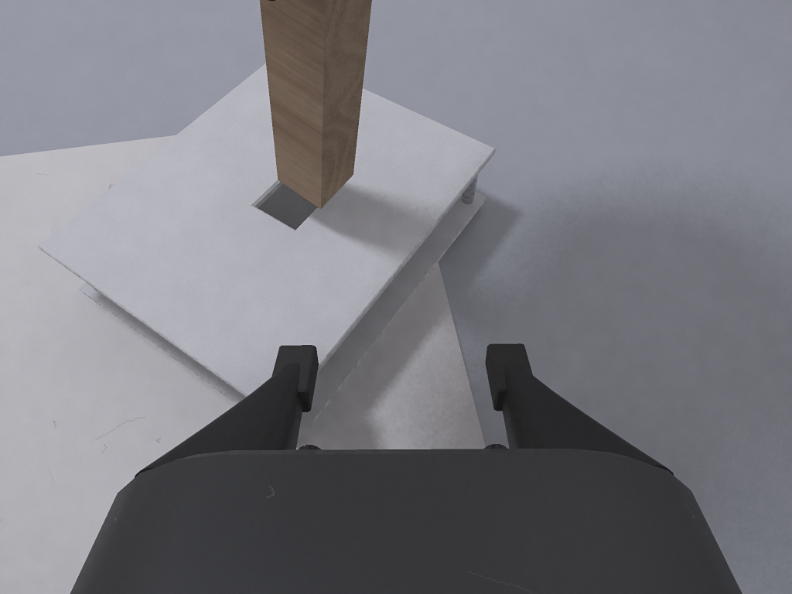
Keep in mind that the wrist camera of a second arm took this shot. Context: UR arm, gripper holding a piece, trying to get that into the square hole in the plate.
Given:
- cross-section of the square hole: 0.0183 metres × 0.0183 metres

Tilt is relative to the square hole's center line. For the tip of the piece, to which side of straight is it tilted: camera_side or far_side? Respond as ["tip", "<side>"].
["tip", "far_side"]
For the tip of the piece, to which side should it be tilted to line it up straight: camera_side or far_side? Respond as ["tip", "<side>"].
["tip", "camera_side"]
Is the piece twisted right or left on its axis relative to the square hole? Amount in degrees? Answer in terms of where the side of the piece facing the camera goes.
0°
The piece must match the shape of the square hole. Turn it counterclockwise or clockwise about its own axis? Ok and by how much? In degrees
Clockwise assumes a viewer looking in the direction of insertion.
0°
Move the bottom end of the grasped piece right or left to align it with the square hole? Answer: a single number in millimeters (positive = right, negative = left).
-9.5
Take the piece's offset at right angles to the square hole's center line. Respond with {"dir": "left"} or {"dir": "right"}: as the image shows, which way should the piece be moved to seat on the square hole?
{"dir": "left"}
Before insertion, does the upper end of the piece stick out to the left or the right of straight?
right
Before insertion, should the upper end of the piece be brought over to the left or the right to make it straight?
left
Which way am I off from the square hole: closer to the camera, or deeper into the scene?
Closer to the camera.
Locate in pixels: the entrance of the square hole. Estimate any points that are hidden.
(291, 199)
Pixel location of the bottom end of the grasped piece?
(316, 177)
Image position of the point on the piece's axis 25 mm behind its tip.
(316, 123)
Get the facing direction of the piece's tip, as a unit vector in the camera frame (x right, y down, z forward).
[-0.14, 0.41, 0.90]
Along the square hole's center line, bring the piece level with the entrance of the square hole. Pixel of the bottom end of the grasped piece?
(320, 202)
